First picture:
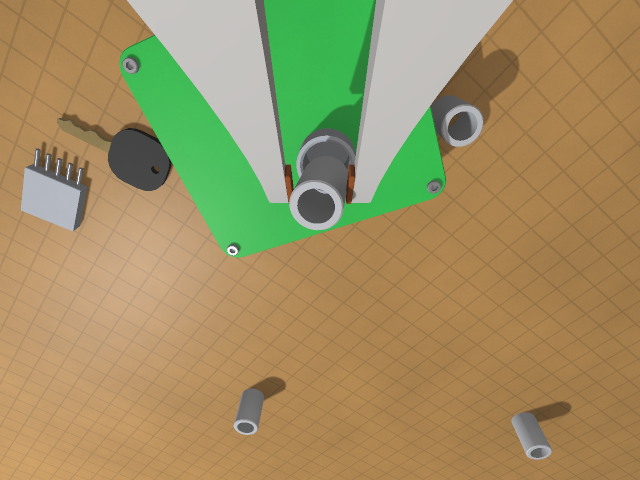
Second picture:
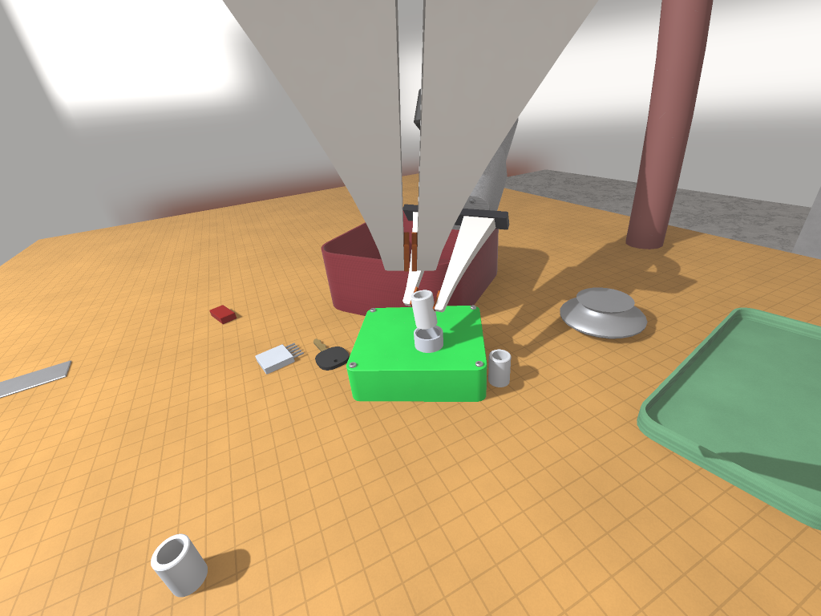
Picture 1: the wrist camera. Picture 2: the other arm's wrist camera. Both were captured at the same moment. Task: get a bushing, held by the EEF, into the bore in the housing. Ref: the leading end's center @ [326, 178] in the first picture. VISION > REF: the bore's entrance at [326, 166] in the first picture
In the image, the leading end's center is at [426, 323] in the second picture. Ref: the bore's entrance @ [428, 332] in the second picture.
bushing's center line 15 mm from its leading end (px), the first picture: [320, 194]
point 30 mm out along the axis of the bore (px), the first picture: [324, 197]
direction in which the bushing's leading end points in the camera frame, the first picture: [0.14, -0.48, 0.86]
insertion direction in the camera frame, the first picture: [0.04, -0.49, 0.87]
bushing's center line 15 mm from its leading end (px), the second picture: [423, 305]
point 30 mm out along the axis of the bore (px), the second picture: [425, 297]
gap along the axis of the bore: 8.7 mm
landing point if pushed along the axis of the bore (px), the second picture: [427, 333]
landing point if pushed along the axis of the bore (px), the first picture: [326, 170]

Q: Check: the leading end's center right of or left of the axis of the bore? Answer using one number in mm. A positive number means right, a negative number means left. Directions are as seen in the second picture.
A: -0.7

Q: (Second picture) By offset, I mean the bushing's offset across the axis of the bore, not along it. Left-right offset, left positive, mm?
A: 0.7 mm

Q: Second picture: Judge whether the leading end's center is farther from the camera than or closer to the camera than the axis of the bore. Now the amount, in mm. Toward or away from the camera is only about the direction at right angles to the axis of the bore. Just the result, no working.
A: 1.6 mm closer

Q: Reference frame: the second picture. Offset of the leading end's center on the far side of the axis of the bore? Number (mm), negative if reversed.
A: -1.6

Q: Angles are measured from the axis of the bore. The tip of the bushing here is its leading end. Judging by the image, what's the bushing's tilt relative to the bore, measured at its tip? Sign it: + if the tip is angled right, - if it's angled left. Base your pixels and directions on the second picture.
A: 5°

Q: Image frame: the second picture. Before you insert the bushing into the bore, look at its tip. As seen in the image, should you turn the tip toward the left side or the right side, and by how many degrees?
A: The left side, 5 degrees

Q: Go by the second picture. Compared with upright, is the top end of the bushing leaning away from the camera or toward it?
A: away

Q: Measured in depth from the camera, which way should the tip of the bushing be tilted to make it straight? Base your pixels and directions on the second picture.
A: Away from the camera

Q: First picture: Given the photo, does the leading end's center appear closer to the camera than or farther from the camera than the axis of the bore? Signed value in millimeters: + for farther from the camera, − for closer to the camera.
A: 1.7

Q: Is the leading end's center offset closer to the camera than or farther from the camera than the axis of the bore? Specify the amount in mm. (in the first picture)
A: 1.7 mm farther
